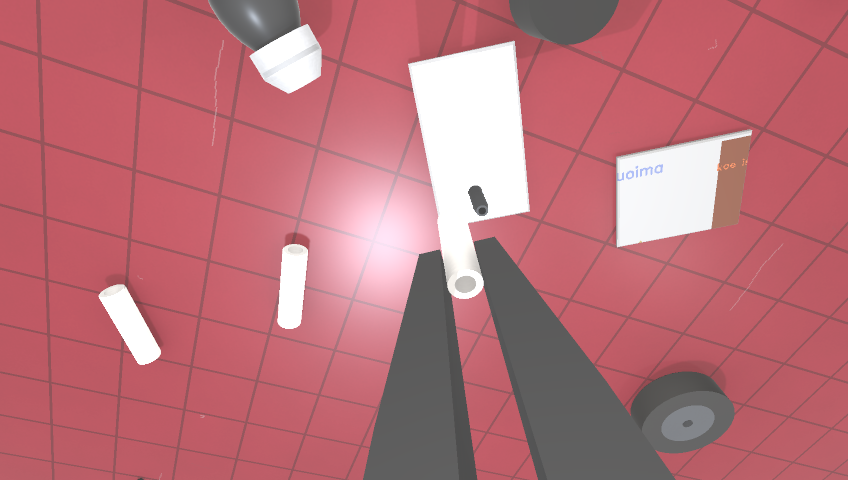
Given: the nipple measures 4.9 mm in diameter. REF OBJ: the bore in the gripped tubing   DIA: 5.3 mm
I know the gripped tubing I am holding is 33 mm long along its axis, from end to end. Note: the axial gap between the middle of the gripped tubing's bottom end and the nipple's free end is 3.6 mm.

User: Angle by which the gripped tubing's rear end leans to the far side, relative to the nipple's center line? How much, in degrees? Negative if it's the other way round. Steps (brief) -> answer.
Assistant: If it were straight, the gripped tubing would be seen about 26° from end-on
It's seen about 29° from end-on
Its rear end leans 29 - 26 = 3° to the far side, so its leading end points to the near side
Answer: 3
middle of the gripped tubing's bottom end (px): (451, 220)
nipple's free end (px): (482, 210)
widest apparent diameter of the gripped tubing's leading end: 29 px
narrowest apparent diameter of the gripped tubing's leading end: 25 px
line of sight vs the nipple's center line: 26°
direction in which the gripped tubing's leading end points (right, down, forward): [-0.04, -0.52, 0.85]
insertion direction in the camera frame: [-0.04, -0.48, 0.88]
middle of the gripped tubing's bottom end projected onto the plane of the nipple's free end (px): (450, 215)
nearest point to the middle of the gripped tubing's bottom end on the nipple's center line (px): (484, 215)
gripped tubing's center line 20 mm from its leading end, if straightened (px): (458, 252)
